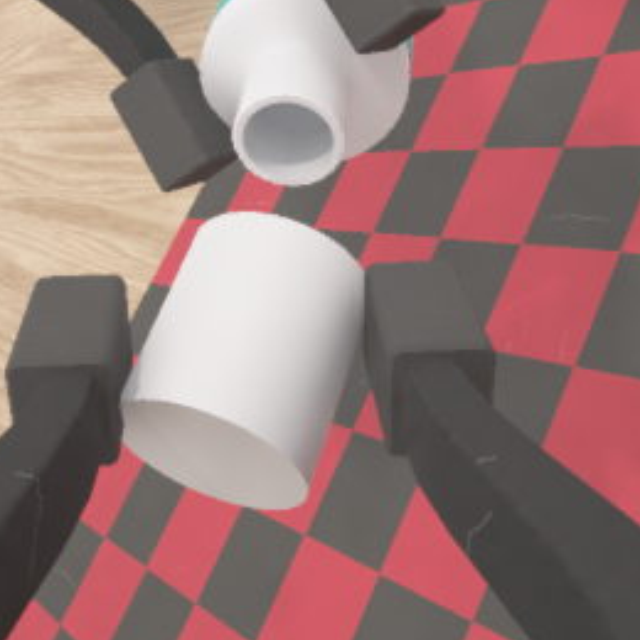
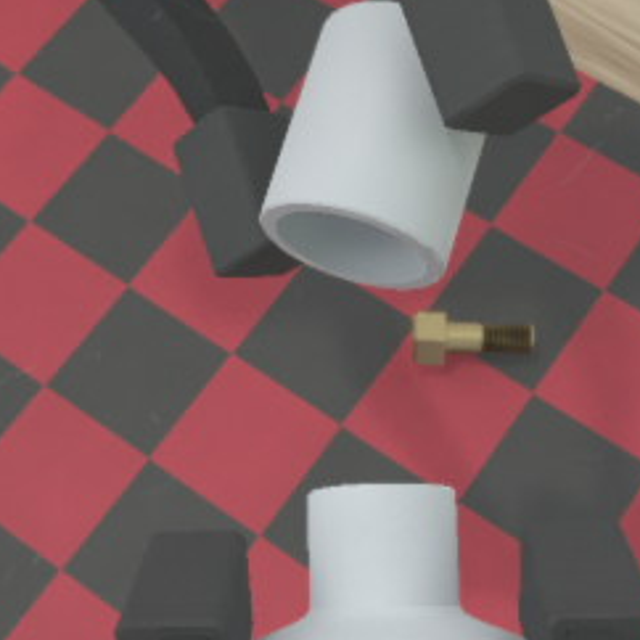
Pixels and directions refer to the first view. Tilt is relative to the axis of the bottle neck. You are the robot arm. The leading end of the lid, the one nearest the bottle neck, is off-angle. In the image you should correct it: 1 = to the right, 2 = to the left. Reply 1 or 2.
2
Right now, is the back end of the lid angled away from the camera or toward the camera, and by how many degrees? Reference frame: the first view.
Away from the camera, 16.3 degrees
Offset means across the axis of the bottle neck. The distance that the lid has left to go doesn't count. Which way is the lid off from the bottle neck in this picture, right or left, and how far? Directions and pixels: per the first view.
Right, 2.7 mm
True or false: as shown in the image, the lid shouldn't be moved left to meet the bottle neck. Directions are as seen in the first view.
False
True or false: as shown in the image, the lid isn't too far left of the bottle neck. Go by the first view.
True
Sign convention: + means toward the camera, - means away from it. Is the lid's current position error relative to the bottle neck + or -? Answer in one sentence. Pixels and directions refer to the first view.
The error is +.
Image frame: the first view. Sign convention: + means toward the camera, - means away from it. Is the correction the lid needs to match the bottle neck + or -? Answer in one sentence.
The correction is -.
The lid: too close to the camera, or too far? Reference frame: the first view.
Too close
